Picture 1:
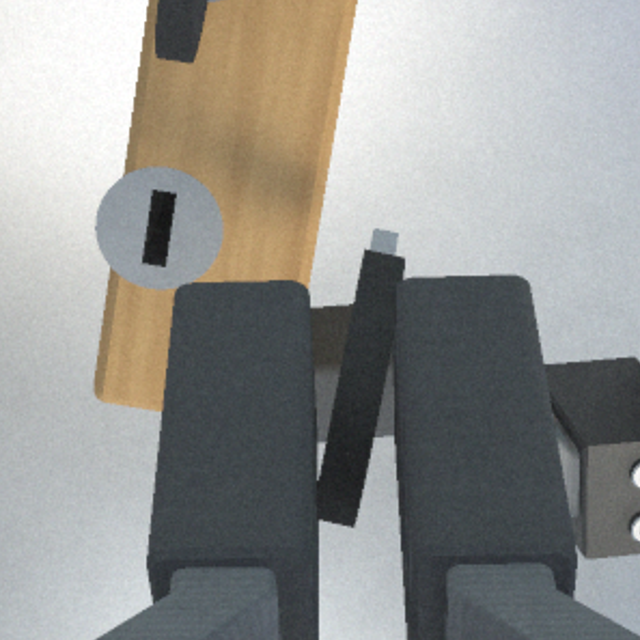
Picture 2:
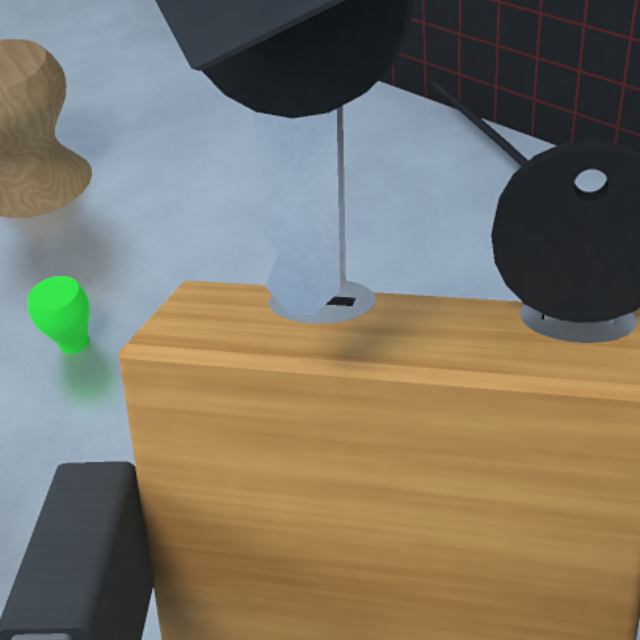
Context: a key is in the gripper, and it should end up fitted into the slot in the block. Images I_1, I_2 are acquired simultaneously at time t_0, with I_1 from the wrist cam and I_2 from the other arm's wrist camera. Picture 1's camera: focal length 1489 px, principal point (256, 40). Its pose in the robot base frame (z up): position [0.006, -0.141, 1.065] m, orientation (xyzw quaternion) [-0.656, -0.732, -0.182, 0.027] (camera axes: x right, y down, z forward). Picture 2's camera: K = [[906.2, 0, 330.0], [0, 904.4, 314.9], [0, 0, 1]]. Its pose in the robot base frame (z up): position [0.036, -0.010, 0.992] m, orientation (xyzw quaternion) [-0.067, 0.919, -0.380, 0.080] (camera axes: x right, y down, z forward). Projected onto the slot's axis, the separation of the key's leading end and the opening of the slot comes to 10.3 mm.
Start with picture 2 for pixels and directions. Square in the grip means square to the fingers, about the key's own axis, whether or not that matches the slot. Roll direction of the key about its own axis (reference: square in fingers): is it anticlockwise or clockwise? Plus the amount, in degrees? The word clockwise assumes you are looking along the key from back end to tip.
12° clockwise

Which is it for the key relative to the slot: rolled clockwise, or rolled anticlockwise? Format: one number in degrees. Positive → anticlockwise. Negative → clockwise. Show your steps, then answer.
Across its tip, its midline runs from (292, 309) to (315, 311)
Matched to the slot, that would run from (292, 310) to (315, 311)
So it's rolled about 1° clockwise
Final answer: -1

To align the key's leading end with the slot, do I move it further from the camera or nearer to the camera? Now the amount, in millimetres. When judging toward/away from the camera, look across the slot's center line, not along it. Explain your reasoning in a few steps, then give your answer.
Picture 2: tip at (304, 310), slot at (322, 300)
Picture 1: tip at (379, 260), slot at (159, 228)
Let g be the gap along the axis, d the offset away from picture 2's camera, and s the offset to the right in picture 2
s ≈ -2.3 mm
In picture 2 it looks -1.1 mm out along the axis: 0.91 g + 0.42 d = -1.1
In picture 1 it looks 23.6 mm across the axis (right is positive): -0.9 d - 0.43 s = 23.6
Solving: g = 10.4 mm, d = -25.1 mm
Final answer: 25.1 mm further

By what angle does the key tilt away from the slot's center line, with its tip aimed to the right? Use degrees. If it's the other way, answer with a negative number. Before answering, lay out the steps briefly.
Tip at (304, 310)
20 mm back along its center line: (297, 126)
If it were straight, that would be at (295, 129)
The difference has a component of 2.2 px to the right
At about 9.95 px/mm, that's 2.2 / 9.95 = 0.2 mm
Its back end leans asin(0.2 / 20) = 1° that way, so its tip points to the left
Final answer: -1

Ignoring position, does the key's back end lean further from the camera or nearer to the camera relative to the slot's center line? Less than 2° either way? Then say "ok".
Further

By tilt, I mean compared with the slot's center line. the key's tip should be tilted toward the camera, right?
no
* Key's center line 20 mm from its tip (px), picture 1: (368, 330)
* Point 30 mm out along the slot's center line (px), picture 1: (123, 328)
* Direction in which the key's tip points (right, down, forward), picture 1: [0.14, -0.19, 0.97]
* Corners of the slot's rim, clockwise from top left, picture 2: (293, 293), (356, 298), (352, 306), (288, 302)
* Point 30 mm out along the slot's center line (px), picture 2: (313, 82)
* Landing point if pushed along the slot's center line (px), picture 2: (308, 392)
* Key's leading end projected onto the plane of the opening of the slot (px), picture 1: (377, 229)
